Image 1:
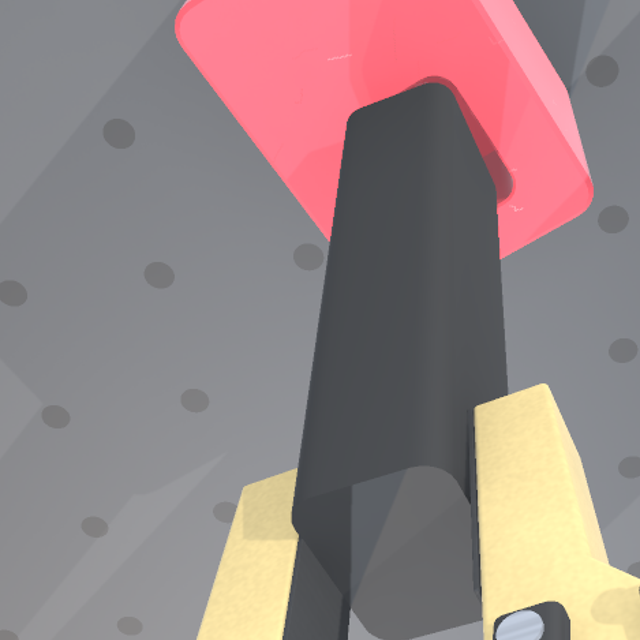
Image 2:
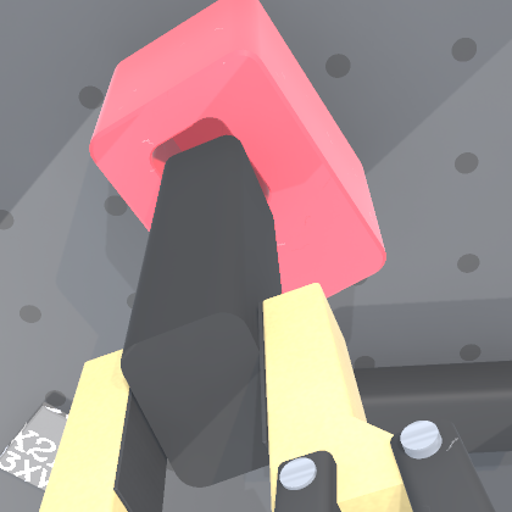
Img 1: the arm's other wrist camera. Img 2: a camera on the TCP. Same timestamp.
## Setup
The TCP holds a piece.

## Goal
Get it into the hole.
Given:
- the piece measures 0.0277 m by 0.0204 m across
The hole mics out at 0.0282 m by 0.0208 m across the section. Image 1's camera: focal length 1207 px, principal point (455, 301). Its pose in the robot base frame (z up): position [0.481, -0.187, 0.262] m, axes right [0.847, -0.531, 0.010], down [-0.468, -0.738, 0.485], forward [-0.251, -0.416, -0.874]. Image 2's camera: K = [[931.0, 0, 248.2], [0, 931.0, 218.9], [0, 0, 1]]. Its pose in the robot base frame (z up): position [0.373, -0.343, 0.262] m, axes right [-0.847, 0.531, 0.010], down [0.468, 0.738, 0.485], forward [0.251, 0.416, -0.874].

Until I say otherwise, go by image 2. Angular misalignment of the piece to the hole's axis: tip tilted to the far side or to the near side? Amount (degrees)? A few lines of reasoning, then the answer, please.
Tip at (219, 195)
50 mm back along its center line: (216, 281)
If it were straight, that would be at (215, 311)
The difference has a component of 28.6 px to the near side
At about 4.21 px/mm, that's 28.6 / 4.21 = 6.8 mm
Its tail end leans asin(6.8 / 50) = 8° that way, so its tip points to the far side
Answer: Far side, 8°
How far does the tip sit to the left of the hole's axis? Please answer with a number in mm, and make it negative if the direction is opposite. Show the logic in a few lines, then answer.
Tip at (219, 195), hole at (211, 177)
Gap along the axis ≈ 5.3 mm
Pushed straight in, it lands at (220, 185)
Its miss has a component of 9.2 px right
Scale that way ≈ 3.99 px/mm
Offset = 9.2 / 3.99 = 2.3 mm
Answer: -2.3
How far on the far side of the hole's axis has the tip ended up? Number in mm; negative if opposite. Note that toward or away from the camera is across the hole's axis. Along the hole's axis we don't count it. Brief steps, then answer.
Image 2: tip at (219, 195), hole at (211, 177)
Image 1: tip at (422, 159), hole at (435, 160)
Let g be the gap along the axis, d the offset away from image 2's camera, and s the offset to the right in image 2
s ≈ 2.3 mm
In image 2 it looks 4.3 mm out along the axis: 0.45 g + 0.89 d - 0.01 s = 4.3
In image 1 it looks -0.1 mm out along the axis: 0.38 g - 0.92 d - 0.04 s = -0.1
Solving: g = 5.3 mm, d = 2.2 mm
Answer: 2.2
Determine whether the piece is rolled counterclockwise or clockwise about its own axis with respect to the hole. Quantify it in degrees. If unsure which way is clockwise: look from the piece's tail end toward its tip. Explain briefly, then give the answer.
Across its tip, its midline runs from (181, 210) to (257, 180)
Matched to the hole, that would run from (185, 216) to (254, 174)
So it's rolled about 10° clockwise
Answer: Clockwise, 10°
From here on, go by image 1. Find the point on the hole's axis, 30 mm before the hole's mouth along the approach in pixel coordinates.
(434, 230)
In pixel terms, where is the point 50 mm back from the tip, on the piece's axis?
(416, 330)
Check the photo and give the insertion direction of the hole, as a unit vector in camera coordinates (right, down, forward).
[-0.01, -0.49, 0.87]
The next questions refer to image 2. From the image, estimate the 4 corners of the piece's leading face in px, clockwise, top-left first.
(158, 161), (236, 129), (278, 228), (204, 257)
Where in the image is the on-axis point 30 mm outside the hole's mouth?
(207, 237)
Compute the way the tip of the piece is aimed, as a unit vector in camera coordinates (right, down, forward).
[-0.01, -0.36, 0.93]
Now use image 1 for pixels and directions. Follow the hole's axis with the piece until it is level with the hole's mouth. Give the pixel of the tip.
(423, 148)
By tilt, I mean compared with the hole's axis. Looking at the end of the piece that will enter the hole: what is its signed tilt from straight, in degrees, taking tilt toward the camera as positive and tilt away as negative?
8°
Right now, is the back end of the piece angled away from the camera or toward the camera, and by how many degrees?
Away from the camera, 8 degrees
